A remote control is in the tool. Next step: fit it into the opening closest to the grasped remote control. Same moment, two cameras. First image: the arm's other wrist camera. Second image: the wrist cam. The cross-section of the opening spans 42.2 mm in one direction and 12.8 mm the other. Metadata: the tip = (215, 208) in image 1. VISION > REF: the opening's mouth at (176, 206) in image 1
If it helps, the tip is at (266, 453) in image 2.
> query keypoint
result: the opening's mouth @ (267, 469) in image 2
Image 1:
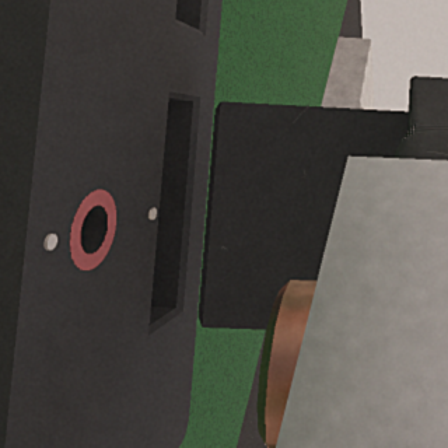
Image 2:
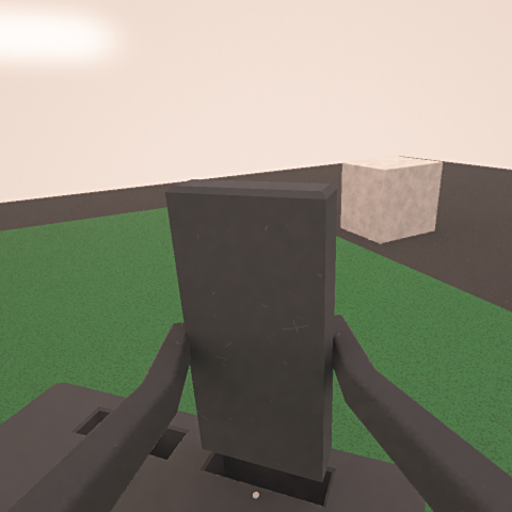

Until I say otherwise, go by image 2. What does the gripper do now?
It's lined up and straight, so push it straight in.

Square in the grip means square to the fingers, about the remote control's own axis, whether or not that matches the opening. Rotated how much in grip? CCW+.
-23°

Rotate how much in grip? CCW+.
+23°
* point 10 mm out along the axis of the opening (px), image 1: (228, 208)
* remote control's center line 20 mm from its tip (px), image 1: (318, 212)
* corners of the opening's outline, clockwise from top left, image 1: (171, 97), (198, 101), (181, 307), (151, 328)
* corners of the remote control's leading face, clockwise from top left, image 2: (221, 429), (326, 456), (319, 480), (208, 449)
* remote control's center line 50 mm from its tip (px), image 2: (258, 323)
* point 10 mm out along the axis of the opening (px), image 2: (266, 447)
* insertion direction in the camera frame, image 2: [0.03, 0.93, 0.38]
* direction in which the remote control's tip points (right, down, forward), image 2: [0.03, 0.93, 0.38]
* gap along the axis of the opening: 0.0076 m
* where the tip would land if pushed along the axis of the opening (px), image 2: (267, 469)
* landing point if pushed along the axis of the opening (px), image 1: (176, 206)
